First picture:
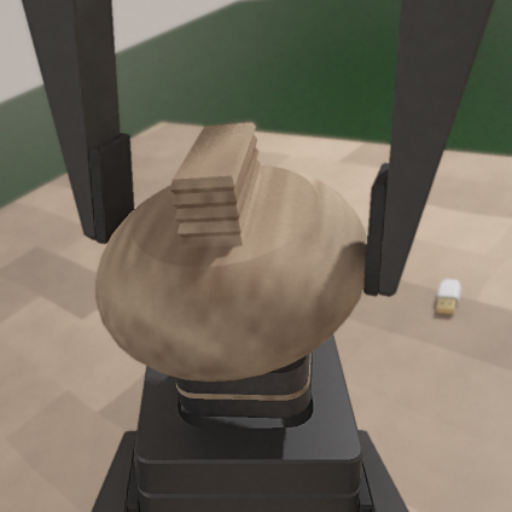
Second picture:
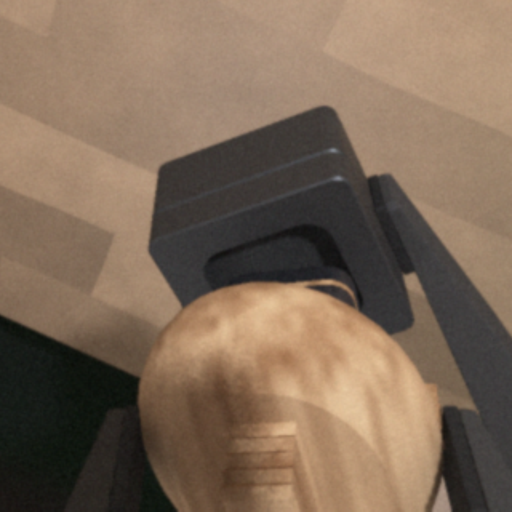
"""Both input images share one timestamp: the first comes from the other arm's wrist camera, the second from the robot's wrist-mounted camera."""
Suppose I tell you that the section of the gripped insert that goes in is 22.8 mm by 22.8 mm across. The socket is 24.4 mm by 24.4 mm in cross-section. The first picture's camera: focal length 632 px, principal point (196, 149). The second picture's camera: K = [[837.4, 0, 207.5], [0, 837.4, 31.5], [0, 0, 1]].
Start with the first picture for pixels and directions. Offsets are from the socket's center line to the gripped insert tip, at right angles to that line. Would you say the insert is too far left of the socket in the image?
No
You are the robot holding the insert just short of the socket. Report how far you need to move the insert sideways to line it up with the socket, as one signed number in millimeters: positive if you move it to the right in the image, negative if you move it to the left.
-1.1 mm
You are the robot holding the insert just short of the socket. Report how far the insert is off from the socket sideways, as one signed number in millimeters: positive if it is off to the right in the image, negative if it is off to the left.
+1.1 mm
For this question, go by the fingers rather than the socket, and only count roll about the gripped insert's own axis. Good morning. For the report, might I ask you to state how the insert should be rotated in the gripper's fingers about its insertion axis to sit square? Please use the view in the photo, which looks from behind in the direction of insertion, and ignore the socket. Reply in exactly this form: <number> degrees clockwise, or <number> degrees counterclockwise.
12 degrees clockwise
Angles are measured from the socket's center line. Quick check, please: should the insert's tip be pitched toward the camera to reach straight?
No
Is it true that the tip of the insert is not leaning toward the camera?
No
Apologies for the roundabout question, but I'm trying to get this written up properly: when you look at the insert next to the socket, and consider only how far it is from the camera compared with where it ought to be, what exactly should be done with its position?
Move it farther from the camera
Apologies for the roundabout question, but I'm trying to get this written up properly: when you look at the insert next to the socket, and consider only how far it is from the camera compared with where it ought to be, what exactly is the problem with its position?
It's too close to the camera
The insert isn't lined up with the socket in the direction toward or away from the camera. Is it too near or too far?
Too near
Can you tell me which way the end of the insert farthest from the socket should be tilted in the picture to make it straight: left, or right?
Right
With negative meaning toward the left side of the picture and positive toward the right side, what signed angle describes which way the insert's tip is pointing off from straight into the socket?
+7°
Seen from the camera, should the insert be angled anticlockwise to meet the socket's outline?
Yes
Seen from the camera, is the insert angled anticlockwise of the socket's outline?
No
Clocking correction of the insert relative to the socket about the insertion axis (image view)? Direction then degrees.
CCW 9 deg
